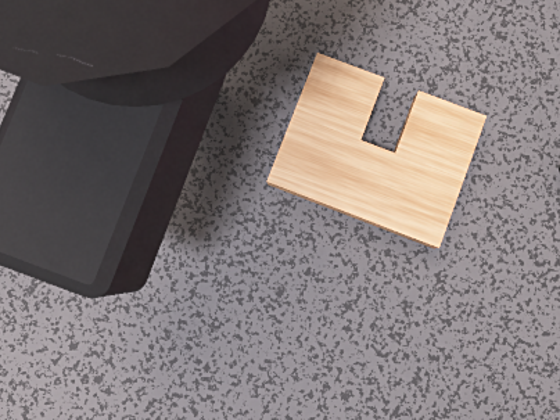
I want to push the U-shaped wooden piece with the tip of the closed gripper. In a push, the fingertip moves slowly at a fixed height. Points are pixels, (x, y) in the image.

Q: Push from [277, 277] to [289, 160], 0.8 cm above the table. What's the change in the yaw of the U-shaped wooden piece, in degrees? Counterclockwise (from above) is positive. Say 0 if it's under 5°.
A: -22
